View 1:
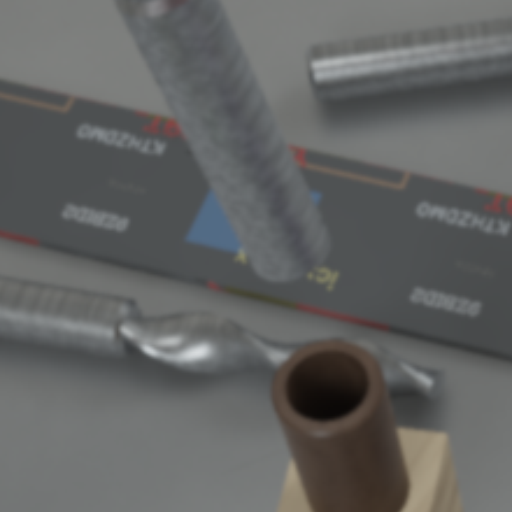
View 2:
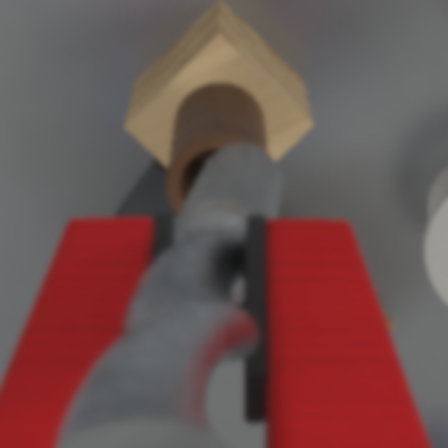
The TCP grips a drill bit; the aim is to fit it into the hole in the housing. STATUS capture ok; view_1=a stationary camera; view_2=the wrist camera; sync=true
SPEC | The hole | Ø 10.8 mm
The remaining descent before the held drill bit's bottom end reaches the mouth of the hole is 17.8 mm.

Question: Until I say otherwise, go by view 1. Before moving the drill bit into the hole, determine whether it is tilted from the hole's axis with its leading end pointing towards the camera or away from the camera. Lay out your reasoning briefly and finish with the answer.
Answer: Leading end at (293, 255)
30 mm back along its center line: (200, 66)
If it were straight, that would be at (242, 85)
The difference has a component of 33.3 px away from the camera
At about 7.05 px/mm, that's 33.3 / 7.05 = 4.7 mm
Its rear end leans asin(4.7 / 30) = 9° that way, so its leading end points towards the camera
=> Towards

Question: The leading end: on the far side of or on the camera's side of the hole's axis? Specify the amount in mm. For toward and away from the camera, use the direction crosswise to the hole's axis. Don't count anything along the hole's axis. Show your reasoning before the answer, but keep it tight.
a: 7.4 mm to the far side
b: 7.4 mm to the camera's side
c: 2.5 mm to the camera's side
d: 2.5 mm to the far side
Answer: View 1: leading end at (293, 255), hole at (327, 385)
View 2: leading end at (241, 182), hole at (218, 185)
Let g be the gap along the axis, d the offset away from view 1's camera, and s the offset to the right in view 1
s ≈ 0.7 mm
In view 1 it looks 16.1 mm out along the axis: 0.56 g + 0.83 d = 16.1
In view 2 it looks -0.4 mm out along the axis: 0.34 g - 0.9 d + 0.28 s = -0.4
Solving: g = 17.8 mm, d = 7.4 mm
=> a

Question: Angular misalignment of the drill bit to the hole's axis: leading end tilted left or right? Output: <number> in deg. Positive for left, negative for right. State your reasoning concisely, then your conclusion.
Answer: Leading end at (293, 255)
30 mm back along its center line: (200, 66)
If it were straight, that would be at (242, 85)
The difference has a component of 35.1 px left
At about 9.45 px/mm, that's 35.1 / 9.45 = 3.7 mm
Its rear end leans asin(3.7 / 30) = 7° that way, so its leading end points right
=> -7

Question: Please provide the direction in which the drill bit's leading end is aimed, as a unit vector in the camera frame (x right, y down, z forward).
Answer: [0.20, 0.56, 0.81]

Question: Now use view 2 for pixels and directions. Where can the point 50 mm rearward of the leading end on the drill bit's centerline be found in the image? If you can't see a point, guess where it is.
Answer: (210, 274)

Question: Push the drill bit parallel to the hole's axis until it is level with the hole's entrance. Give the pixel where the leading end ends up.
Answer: (240, 137)

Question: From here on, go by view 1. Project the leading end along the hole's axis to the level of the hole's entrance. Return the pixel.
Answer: (318, 338)

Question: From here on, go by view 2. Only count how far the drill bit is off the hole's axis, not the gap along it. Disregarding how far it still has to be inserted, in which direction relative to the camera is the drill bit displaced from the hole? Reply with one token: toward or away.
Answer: toward
